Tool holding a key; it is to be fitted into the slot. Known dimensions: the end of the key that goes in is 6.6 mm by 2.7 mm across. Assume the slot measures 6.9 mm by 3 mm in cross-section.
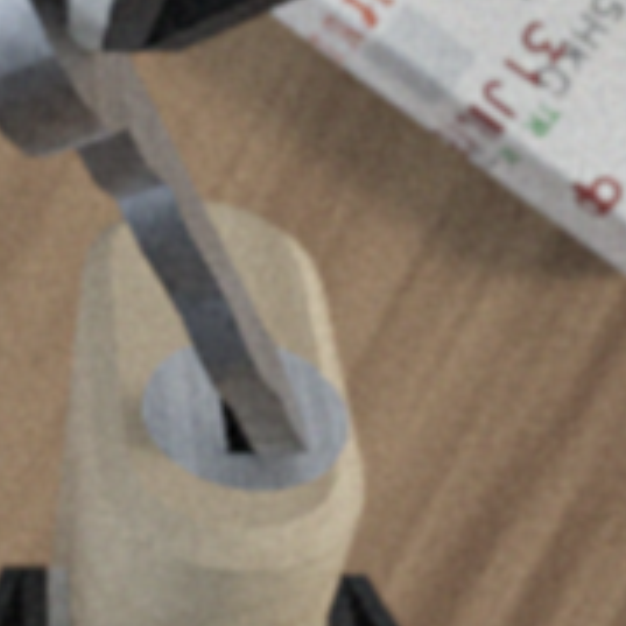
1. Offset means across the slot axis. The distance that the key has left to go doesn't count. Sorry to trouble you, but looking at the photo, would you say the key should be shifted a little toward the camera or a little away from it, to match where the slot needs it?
away
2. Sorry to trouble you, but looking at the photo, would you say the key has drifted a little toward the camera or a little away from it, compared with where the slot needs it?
toward
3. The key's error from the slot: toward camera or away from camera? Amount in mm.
Toward camera, 2.5 mm.
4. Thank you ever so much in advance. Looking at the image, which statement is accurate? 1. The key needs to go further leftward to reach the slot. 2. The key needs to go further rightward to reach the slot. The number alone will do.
1
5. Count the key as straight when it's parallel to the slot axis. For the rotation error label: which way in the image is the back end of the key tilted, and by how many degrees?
Left, 25°
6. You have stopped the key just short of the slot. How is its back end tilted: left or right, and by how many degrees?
Left, 25°
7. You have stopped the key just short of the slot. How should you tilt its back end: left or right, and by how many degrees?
Right, 25°
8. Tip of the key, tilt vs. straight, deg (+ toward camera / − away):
-12°
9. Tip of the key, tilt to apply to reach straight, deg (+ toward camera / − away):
12°
